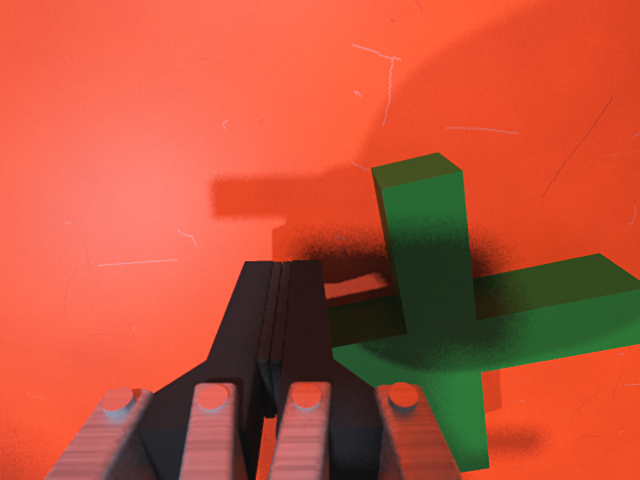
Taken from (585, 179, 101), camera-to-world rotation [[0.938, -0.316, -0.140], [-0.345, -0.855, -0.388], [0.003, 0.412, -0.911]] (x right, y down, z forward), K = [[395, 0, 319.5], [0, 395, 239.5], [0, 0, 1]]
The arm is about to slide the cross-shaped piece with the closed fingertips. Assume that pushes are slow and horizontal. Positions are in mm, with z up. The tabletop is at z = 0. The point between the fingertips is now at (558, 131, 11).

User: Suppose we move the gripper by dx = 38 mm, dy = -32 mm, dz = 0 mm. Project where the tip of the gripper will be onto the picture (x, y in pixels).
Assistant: (451, 337)

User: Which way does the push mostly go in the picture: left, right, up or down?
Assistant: right

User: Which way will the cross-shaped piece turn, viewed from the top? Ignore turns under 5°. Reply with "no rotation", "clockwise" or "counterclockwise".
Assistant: no rotation

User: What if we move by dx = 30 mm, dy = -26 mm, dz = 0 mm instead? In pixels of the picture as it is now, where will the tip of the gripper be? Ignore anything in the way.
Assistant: (419, 330)

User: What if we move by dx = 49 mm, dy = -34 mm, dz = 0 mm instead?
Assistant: (490, 332)

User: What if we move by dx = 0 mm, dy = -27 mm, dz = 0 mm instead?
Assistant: (319, 361)

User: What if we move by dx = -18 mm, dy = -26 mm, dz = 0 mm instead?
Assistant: (263, 376)

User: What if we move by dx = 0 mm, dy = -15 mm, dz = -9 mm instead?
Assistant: (306, 312)
